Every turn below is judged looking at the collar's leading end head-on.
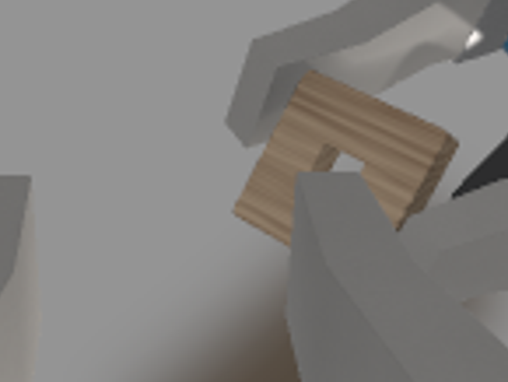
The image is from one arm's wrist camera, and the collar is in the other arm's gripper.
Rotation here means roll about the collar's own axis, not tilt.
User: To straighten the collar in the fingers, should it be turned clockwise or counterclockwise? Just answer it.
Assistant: clockwise
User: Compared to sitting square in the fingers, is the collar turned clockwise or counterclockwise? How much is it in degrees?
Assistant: counterclockwise, 20 degrees
